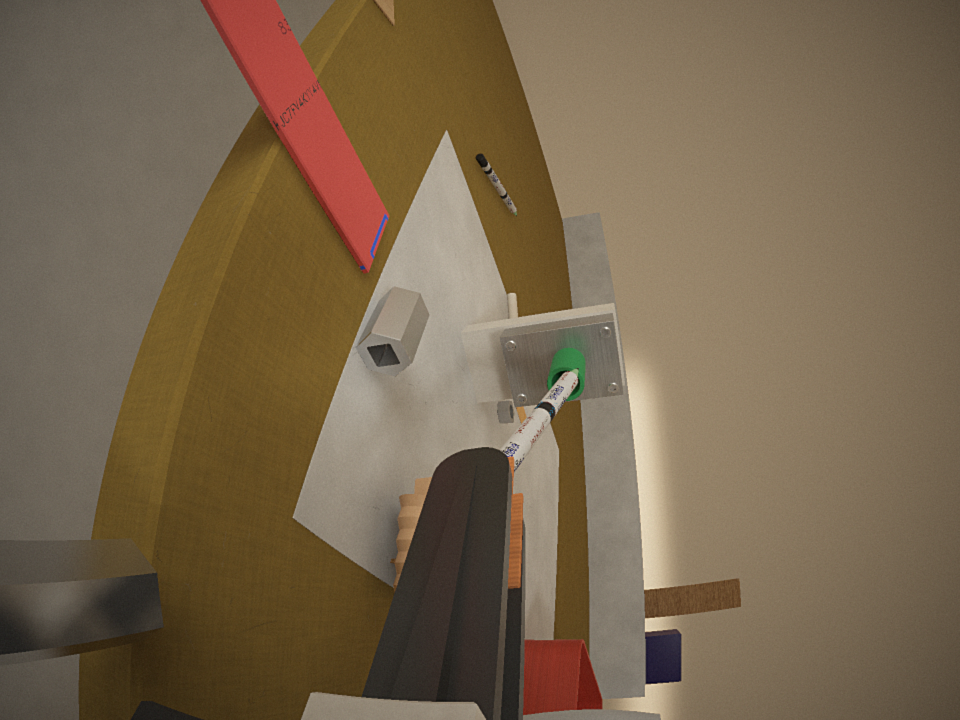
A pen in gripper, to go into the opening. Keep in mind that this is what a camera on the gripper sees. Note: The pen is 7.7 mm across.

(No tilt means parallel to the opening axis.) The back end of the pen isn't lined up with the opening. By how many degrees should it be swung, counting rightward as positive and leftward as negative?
+10.5°
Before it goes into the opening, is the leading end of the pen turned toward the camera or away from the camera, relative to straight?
away
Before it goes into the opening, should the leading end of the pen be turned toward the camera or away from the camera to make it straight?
toward
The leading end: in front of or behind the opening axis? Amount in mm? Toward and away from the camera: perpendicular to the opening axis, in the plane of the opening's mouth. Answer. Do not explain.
In front, 10.8 mm
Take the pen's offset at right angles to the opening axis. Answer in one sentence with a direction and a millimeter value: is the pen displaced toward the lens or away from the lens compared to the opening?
It is displaced 10.8 mm toward the lens.
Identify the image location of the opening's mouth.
(565, 384)
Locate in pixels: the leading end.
(578, 368)
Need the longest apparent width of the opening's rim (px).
29 px
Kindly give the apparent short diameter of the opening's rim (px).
26 px
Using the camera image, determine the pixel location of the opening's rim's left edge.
(551, 382)
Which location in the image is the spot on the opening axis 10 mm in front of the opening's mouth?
(564, 392)
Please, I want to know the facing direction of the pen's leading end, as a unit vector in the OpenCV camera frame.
[0.40, -0.25, 0.88]
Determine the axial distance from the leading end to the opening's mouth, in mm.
4.3 mm
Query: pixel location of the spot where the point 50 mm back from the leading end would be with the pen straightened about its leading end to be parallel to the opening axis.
(572, 416)
